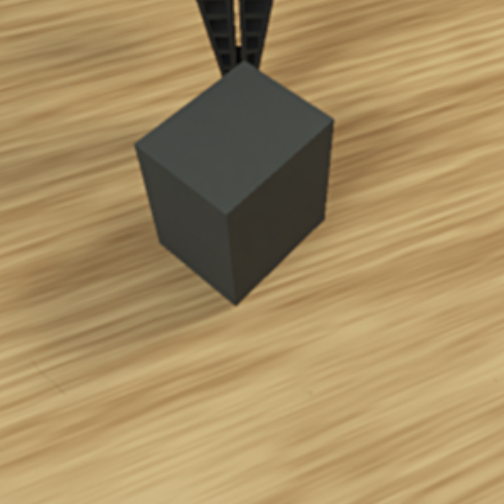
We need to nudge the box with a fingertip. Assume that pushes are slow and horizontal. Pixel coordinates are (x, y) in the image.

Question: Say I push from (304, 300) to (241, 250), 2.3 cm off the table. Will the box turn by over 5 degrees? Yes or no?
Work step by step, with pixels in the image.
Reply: In the image, it goes mostly left.
The center of mass is at (240, 185). Projected to the push's height, it's at (241, 208).
The push's line passes below the center of mass.
Pushing left, below the center of mass, turns it clockwise.
Answer: Yes
